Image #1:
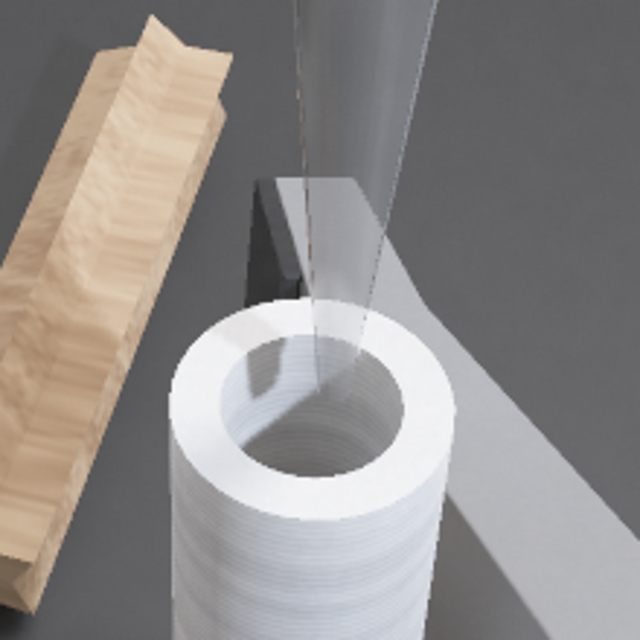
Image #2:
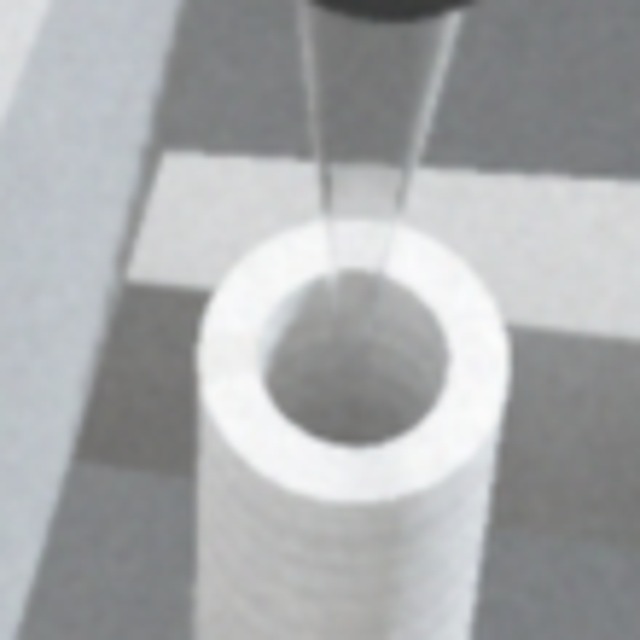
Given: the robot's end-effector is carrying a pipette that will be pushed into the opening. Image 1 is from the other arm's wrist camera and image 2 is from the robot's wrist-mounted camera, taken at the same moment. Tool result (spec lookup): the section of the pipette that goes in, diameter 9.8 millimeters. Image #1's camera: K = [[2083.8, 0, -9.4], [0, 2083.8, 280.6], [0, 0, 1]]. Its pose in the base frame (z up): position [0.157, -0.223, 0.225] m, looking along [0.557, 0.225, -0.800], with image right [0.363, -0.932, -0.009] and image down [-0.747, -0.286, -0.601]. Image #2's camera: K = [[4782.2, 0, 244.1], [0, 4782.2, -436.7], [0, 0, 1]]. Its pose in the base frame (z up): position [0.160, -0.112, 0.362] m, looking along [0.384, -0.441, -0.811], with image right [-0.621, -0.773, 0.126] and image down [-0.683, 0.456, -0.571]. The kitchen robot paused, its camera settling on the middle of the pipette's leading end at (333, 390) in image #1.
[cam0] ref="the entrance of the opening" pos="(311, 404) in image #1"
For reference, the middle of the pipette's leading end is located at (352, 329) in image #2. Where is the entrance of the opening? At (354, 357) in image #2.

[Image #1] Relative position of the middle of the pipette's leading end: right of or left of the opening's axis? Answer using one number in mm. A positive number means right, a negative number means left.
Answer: 1.3
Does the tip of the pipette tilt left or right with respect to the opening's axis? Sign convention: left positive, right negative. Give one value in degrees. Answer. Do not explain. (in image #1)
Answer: 0.0
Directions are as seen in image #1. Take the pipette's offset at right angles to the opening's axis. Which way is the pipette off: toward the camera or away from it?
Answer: Away from the camera, 1.1 mm.
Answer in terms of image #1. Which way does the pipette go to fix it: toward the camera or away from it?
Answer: Toward the camera, 1.1 mm.
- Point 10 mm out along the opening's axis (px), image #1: (318, 295)
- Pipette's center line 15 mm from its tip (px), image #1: (346, 220)
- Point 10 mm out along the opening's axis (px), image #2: (360, 278)
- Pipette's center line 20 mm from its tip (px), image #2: (366, 164)
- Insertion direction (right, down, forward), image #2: [-0.02, 0.57, 0.82]
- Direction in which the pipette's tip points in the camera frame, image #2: [-0.02, 0.57, 0.82]
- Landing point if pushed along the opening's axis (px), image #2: (352, 330)
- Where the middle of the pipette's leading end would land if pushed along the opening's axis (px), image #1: (333, 391)
